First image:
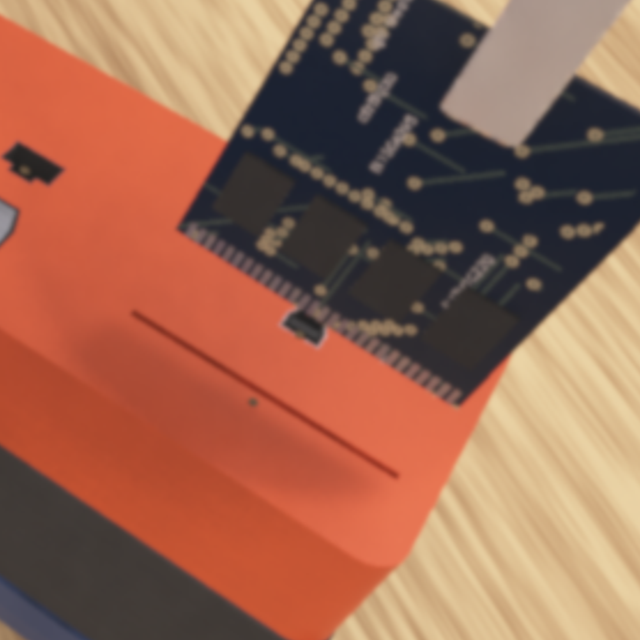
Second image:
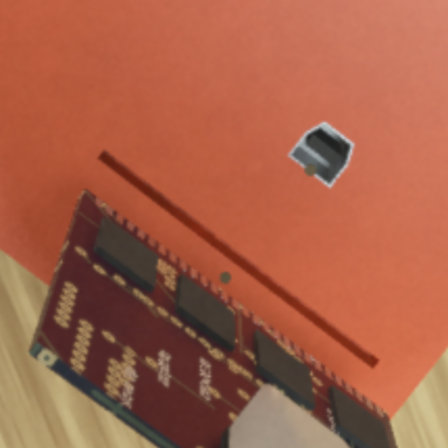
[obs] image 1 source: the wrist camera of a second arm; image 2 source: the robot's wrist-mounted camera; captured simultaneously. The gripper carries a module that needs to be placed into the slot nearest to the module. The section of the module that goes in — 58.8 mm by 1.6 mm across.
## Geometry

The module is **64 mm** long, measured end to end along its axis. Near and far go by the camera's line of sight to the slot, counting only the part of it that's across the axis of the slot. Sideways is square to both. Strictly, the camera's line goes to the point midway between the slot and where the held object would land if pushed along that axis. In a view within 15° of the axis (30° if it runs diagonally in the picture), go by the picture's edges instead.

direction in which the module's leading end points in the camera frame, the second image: [-0.07, -0.04, 1.00]
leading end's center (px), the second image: [235, 305]
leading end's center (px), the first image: [312, 315]
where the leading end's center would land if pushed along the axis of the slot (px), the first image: [261, 391]
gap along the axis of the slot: 23.7 mm
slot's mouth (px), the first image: [260, 391]
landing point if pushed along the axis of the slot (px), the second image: [240, 259]
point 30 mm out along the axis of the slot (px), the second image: [232, 320]
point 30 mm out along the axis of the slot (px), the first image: [326, 293]

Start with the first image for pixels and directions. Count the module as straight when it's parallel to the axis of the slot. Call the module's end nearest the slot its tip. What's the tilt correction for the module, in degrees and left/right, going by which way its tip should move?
3° right

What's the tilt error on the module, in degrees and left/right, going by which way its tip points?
3° left
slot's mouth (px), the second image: [239, 259]
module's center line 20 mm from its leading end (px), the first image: [367, 243]

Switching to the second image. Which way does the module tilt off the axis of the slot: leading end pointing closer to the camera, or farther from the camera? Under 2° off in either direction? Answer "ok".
ok
